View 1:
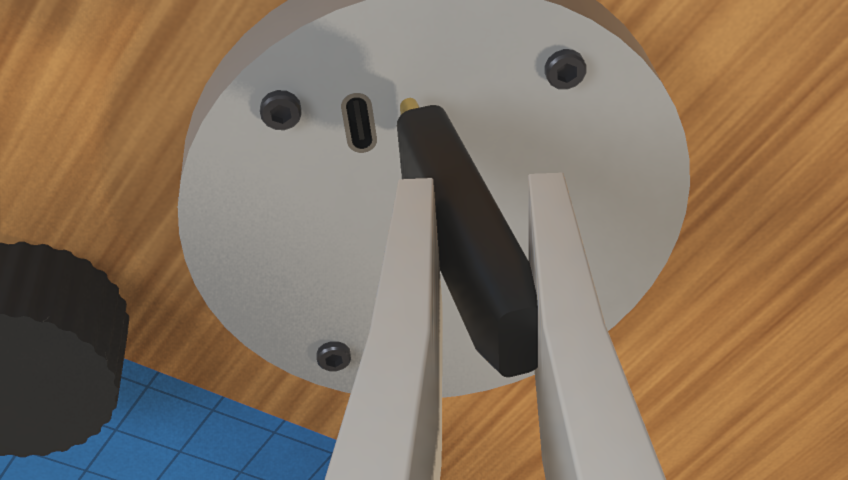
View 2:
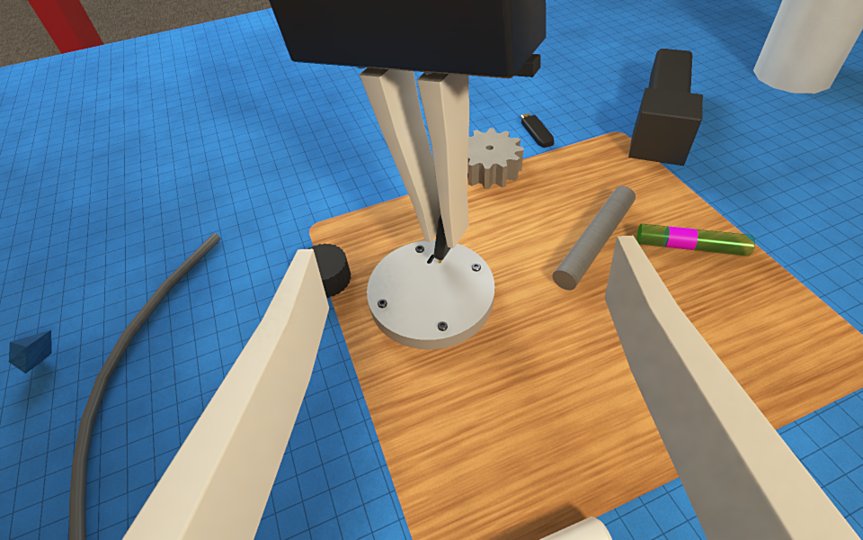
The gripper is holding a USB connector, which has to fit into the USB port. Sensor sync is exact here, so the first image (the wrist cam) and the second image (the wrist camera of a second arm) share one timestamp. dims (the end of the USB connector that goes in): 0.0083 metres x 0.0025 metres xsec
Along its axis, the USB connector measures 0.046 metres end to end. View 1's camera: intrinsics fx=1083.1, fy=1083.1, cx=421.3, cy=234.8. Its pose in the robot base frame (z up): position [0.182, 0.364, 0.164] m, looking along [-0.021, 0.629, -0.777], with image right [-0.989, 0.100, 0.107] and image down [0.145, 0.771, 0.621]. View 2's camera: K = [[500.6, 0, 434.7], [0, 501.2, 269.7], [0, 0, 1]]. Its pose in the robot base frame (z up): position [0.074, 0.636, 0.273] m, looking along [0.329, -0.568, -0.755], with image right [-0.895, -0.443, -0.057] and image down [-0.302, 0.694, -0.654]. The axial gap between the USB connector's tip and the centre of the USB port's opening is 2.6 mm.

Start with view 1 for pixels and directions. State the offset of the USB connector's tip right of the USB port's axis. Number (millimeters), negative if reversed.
7.1
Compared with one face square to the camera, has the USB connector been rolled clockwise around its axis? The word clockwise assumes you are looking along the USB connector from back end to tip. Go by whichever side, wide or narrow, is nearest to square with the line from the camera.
yes
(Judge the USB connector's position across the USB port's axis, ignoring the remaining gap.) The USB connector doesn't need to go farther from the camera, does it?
Yes, it does.
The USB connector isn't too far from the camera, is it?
No, it isn't.
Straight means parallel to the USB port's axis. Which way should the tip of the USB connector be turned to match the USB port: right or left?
Right
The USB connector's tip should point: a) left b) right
b
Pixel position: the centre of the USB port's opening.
[359, 123]
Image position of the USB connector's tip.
[409, 122]
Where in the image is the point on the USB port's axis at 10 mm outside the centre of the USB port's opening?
[363, 163]
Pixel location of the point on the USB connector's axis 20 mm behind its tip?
[450, 203]
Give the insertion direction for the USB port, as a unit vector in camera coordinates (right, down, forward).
[-0.11, -0.62, 0.78]
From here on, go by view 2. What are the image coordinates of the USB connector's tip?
[441, 258]
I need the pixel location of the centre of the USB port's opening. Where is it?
[431, 259]
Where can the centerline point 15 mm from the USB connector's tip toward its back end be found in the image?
[443, 244]
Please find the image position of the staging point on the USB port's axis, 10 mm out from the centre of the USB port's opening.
[430, 248]
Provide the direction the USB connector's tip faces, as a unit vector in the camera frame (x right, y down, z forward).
[-0.09, 0.59, 0.80]
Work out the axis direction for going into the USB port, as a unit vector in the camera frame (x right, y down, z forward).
[0.06, 0.65, 0.75]
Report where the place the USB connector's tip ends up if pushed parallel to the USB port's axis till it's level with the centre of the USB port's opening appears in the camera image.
[441, 261]
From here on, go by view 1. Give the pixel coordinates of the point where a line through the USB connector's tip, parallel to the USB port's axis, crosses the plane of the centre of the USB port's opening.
[407, 112]
